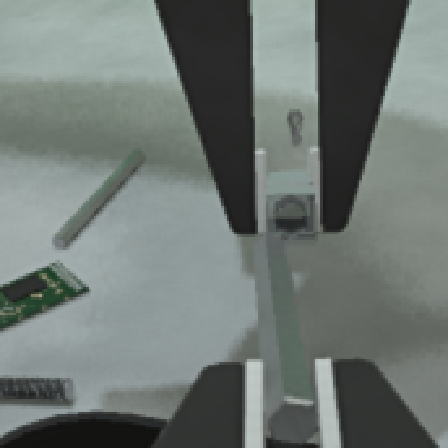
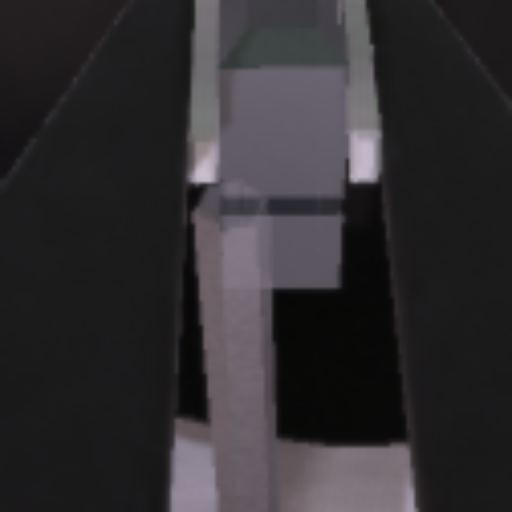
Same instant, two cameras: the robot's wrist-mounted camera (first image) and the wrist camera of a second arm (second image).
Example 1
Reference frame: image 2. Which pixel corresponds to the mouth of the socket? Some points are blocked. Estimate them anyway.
(280, 244)
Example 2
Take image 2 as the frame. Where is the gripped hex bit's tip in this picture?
(230, 202)
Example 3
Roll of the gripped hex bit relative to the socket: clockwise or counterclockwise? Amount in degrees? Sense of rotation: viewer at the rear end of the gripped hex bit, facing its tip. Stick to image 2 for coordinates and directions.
counterclockwise, 17.1°
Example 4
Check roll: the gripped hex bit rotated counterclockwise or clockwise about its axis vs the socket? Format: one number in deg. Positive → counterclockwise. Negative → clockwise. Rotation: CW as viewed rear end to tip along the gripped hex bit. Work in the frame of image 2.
+17.1
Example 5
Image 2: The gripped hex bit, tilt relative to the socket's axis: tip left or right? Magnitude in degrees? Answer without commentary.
left, 1.3°
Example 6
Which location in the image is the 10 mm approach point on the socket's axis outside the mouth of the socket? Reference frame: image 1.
(293, 234)
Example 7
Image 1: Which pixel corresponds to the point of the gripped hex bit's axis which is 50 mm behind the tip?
(284, 356)
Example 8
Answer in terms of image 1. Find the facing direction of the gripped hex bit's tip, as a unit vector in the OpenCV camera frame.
[-0.03, 0.01, 1.00]
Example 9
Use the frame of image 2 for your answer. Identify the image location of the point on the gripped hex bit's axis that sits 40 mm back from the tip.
(246, 473)
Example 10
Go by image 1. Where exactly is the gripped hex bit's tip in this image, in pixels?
(270, 248)
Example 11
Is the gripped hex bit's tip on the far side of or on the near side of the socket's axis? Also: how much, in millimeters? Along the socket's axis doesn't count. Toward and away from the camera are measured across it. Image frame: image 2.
far side, 5 mm
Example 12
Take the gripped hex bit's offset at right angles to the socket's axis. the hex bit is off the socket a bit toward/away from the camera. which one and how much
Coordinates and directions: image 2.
away, 5 mm
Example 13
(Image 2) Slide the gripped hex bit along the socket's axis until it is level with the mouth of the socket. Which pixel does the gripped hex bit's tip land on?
(230, 200)
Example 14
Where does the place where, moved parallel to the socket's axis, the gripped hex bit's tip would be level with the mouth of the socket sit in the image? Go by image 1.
(270, 248)
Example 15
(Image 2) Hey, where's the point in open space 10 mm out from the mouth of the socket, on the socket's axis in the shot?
(279, 324)
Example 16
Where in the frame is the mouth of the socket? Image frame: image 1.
(291, 220)
